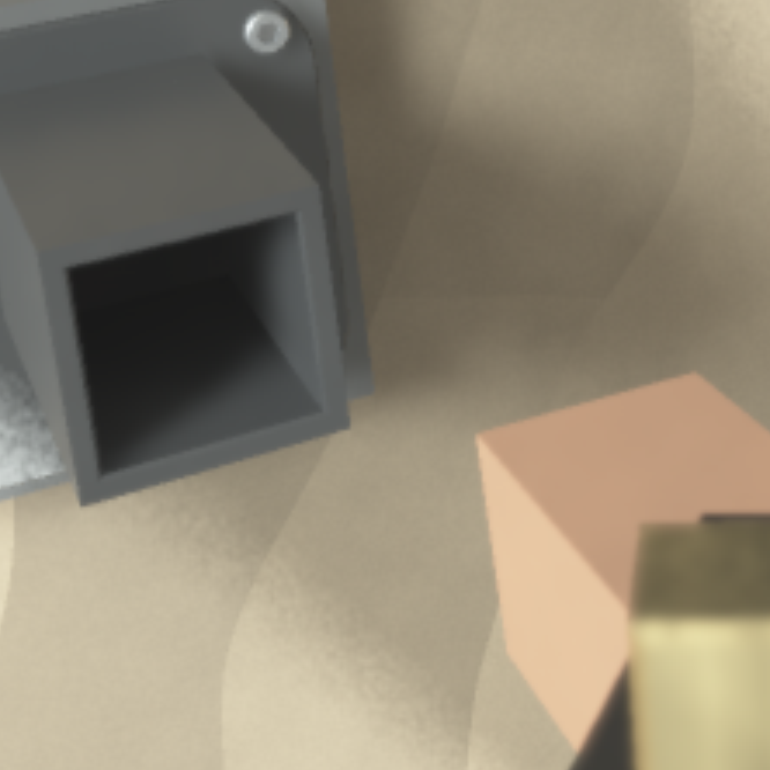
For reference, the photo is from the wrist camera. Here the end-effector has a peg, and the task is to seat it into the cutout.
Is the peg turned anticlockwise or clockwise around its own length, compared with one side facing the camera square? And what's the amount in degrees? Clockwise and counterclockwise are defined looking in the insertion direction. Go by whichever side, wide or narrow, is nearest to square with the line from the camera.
32° clockwise

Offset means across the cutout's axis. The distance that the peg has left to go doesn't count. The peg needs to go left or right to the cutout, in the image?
Left

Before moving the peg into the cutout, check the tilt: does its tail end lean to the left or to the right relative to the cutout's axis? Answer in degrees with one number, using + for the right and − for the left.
-3

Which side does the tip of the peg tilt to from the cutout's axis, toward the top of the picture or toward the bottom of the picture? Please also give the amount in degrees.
6° down

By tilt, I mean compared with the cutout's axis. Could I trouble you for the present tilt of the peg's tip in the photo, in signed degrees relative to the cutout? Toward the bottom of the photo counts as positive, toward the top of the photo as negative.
+6°
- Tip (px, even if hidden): (600, 508)
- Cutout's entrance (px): (201, 344)
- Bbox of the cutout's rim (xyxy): [68, 214, 324, 477]
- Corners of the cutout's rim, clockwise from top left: (68, 270), (297, 214), (324, 413), (103, 477)
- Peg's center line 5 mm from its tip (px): (622, 532)
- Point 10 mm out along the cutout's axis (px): (227, 387)
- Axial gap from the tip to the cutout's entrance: 45 mm
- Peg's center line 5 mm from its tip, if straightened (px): (625, 537)
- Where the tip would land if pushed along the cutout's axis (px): (418, 301)
